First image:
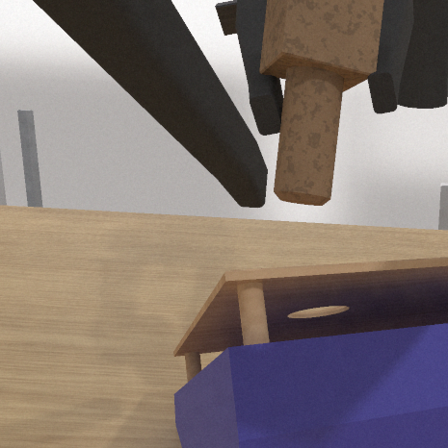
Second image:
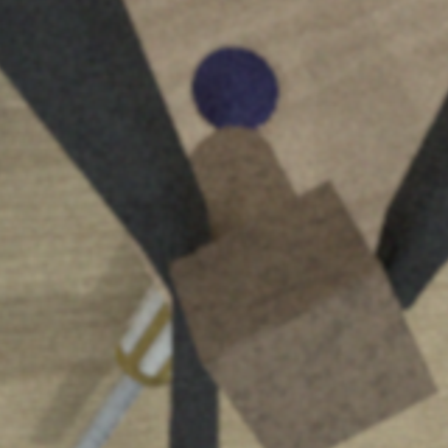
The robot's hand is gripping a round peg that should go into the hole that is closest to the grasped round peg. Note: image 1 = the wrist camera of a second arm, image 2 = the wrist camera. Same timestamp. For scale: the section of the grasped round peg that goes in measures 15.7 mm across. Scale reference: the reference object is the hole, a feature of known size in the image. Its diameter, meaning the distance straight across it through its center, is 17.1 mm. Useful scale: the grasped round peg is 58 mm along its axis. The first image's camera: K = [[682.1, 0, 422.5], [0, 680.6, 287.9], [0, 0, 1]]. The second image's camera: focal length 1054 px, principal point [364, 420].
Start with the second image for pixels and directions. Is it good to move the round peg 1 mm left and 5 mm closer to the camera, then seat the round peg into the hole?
No. Tilt the round peg's rear end 17.0° left and 8.8° closer to the camera, pivoting on its tip. Then make that move, and guide it straight in.
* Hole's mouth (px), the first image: [317, 304]
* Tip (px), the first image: [301, 202]
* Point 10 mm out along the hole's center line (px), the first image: [312, 269]
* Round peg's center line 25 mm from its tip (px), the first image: [311, 112]
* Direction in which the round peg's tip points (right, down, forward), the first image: [-0.12, 0.99, 0.03]
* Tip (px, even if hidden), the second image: [228, 164]
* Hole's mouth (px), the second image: [235, 93]
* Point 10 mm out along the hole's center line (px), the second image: [232, 107]
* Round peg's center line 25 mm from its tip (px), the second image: [266, 244]
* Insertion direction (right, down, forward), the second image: [-0.06, -0.52, 0.85]
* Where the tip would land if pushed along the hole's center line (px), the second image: [235, 117]
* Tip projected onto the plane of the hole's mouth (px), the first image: [314, 302]
